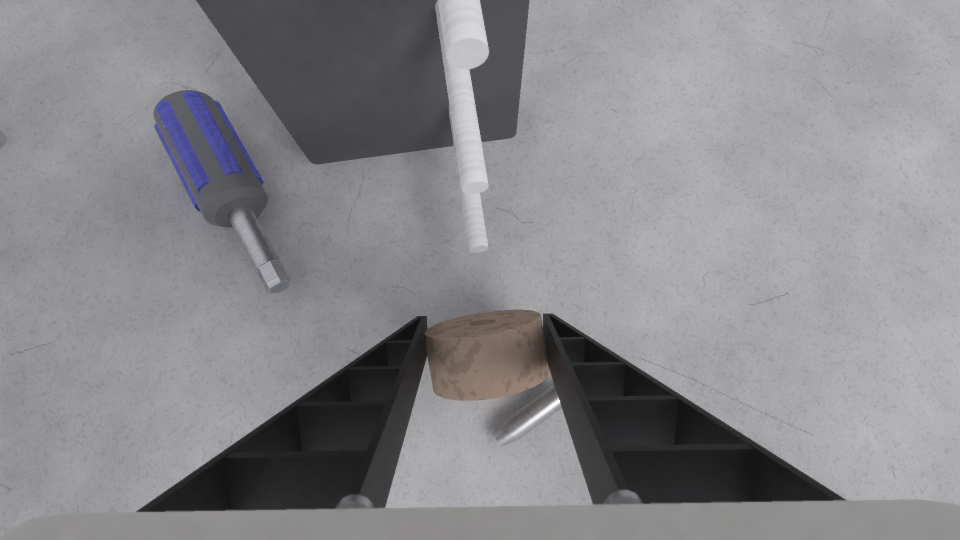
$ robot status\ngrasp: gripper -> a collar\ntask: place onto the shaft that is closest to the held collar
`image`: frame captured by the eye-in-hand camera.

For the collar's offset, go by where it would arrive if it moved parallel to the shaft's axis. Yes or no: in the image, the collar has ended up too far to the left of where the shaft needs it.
Yes

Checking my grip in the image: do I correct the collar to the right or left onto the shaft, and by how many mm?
Right, 2.7 mm

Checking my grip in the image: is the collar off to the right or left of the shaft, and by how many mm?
Left, 2.7 mm

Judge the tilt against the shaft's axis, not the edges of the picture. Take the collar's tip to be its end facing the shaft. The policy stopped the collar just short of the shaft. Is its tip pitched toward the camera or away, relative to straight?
Its tip is pitched toward the camera.

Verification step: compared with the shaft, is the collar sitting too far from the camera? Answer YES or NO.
NO

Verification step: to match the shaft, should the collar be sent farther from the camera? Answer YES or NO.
YES

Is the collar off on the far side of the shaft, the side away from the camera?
No
